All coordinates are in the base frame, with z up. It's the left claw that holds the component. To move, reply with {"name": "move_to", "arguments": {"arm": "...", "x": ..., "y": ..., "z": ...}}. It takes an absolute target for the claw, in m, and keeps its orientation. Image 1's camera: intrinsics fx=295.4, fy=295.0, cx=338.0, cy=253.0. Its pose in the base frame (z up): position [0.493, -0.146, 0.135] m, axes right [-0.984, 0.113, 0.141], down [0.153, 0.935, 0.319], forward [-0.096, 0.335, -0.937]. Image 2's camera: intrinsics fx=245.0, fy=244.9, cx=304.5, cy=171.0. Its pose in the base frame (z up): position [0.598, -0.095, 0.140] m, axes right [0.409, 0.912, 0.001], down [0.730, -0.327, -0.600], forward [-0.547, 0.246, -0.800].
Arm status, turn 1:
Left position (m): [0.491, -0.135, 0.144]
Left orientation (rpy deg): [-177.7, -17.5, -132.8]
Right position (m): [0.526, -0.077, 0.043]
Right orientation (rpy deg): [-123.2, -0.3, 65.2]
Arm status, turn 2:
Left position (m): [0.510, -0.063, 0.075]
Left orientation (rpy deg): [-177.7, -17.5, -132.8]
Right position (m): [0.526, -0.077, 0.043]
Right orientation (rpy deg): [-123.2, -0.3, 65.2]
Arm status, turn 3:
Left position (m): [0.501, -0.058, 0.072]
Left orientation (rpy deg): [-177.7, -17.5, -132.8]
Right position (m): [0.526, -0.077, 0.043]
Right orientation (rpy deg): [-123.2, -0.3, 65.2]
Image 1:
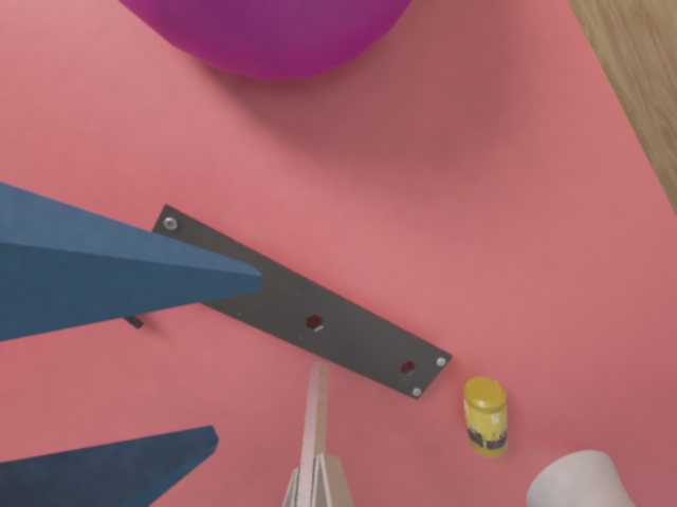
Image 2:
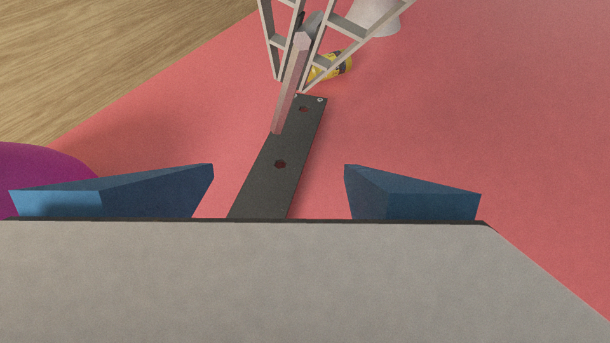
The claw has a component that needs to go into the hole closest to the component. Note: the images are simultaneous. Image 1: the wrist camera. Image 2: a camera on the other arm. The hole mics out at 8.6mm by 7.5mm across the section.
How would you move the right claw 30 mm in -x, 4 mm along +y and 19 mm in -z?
{"name": "move_to", "arguments": {"arm": "right", "x": 0.496, "y": -0.073, "z": 0.024}}
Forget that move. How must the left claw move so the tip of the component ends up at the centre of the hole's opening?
{"name": "move_to", "arguments": {"arm": "left", "x": 0.501, "y": -0.058, "z": 0.041}}
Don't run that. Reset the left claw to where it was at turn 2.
{"name": "move_to", "arguments": {"arm": "left", "x": 0.510, "y": -0.063, "z": 0.075}}
